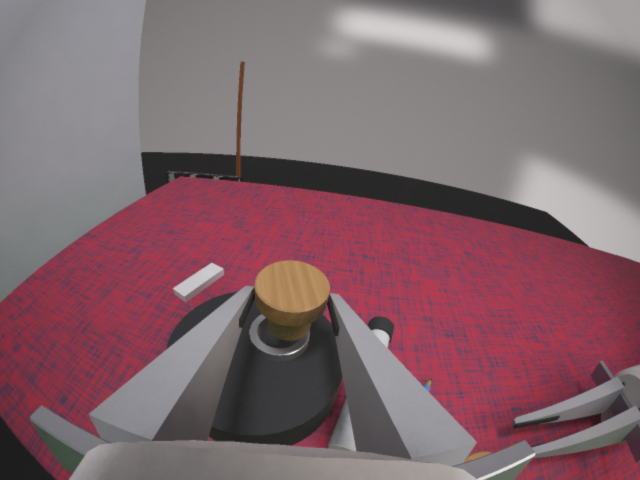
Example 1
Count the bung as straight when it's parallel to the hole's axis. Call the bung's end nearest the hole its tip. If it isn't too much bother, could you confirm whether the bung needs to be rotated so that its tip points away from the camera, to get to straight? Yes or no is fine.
No
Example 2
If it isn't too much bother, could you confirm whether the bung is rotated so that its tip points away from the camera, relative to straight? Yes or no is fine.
Yes
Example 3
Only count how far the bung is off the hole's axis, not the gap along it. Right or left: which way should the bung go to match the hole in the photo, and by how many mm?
Left, 6.3 mm
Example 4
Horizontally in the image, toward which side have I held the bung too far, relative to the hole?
The right.
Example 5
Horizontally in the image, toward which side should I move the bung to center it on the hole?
The left.
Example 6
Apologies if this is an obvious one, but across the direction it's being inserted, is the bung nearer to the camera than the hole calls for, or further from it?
nearer
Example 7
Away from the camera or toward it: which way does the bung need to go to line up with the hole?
away
